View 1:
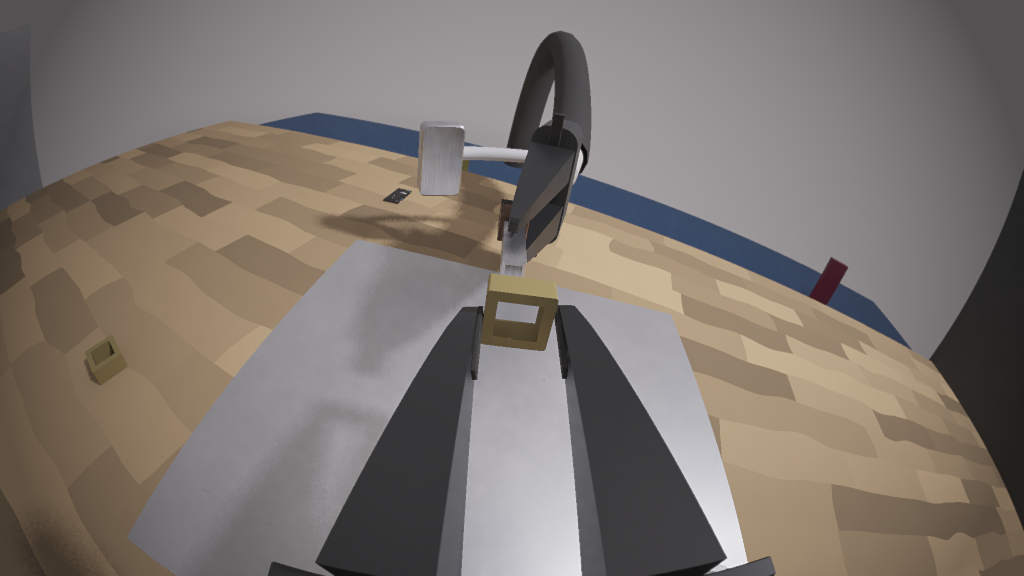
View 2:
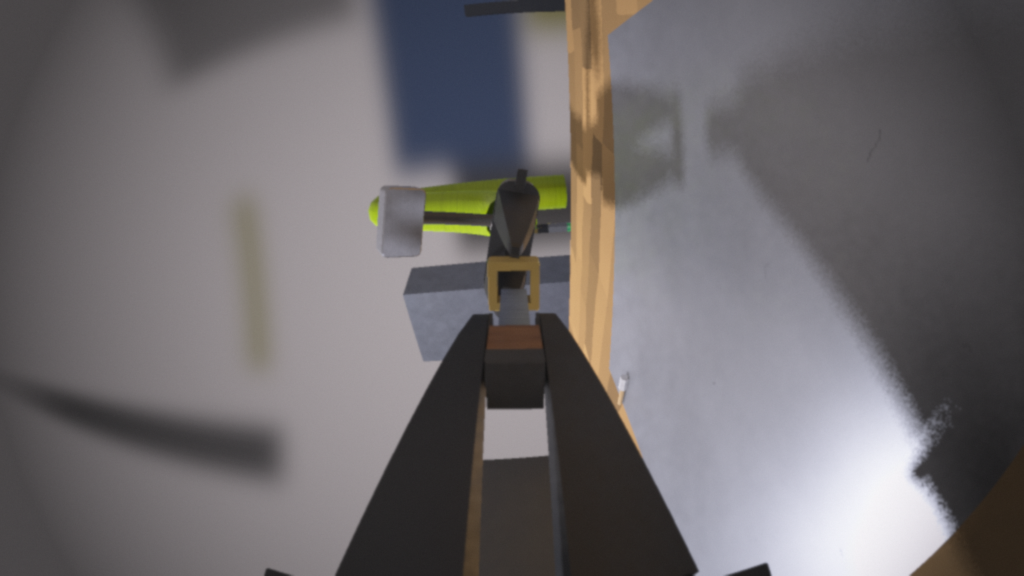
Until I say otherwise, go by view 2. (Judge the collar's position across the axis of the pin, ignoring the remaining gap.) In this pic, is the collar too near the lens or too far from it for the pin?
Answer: Too far
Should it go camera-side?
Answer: Yes.
